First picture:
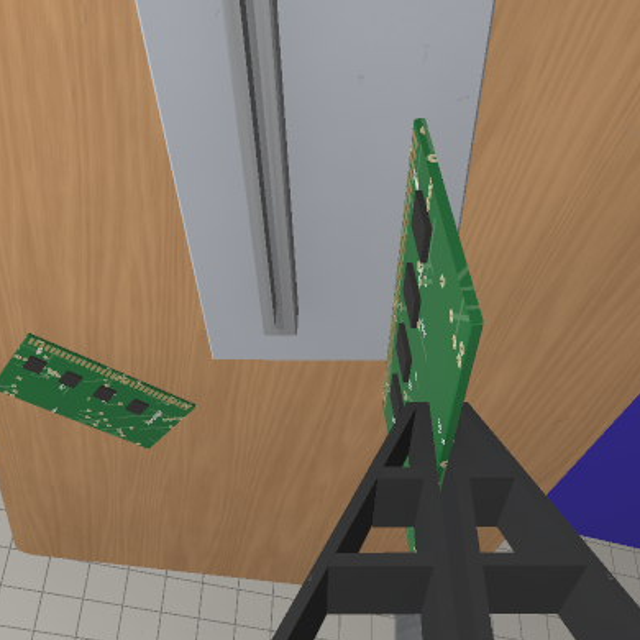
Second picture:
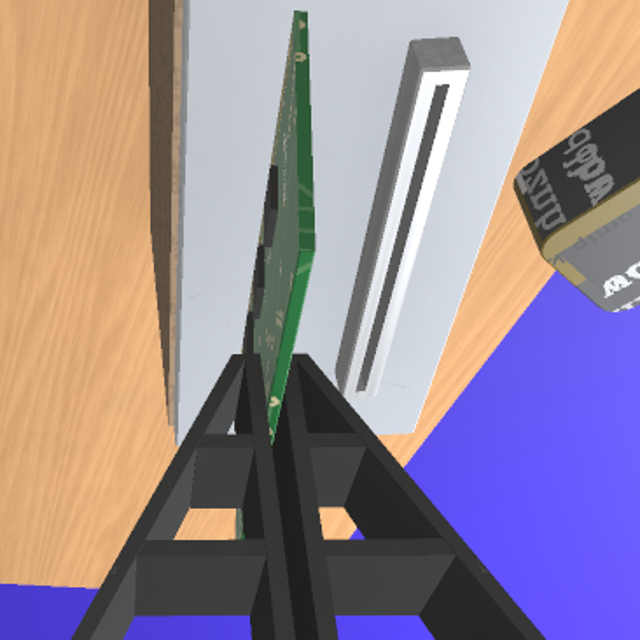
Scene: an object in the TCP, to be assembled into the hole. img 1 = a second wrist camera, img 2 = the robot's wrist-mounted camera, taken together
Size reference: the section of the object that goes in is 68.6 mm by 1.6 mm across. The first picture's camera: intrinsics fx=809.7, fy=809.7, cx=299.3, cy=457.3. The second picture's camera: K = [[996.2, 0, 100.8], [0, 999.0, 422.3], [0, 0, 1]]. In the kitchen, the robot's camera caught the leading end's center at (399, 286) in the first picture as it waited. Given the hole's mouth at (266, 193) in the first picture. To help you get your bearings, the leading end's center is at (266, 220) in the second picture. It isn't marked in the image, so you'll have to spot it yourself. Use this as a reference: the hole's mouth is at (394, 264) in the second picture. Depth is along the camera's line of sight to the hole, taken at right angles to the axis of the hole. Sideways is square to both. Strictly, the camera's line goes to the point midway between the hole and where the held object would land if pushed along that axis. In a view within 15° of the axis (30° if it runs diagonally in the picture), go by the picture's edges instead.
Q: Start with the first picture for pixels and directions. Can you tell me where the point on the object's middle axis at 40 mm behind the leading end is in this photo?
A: (440, 473)
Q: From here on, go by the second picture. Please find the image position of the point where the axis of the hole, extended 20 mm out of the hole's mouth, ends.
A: (421, 357)
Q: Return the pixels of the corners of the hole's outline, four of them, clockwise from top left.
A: (434, 91), (448, 90), (366, 387), (356, 388)
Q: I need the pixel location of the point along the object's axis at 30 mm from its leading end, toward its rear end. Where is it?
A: (266, 380)
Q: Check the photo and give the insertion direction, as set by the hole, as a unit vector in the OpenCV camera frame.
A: [-0.04, -0.81, 0.59]
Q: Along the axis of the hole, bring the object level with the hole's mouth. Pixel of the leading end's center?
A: (262, 195)
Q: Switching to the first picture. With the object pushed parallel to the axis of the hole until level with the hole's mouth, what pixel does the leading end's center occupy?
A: (398, 264)
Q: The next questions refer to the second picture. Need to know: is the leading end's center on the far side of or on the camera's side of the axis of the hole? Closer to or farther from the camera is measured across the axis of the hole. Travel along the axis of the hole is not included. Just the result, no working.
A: Camera's side
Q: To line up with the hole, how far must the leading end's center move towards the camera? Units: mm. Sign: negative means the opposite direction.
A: -22.8
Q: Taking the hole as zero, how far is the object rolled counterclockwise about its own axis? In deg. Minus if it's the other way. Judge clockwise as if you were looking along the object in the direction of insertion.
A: -2
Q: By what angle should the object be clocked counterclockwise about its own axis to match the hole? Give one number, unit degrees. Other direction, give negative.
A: 2
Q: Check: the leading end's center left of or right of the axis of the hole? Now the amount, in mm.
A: Left, 17.2 mm
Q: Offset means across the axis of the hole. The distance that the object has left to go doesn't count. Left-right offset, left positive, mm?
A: 17.2 mm
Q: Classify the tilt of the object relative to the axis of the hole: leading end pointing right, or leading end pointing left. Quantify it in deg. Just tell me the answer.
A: Right, 7°
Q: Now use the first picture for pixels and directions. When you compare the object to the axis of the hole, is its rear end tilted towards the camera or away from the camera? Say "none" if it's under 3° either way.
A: none
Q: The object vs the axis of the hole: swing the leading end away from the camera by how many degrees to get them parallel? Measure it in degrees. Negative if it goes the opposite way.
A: -1
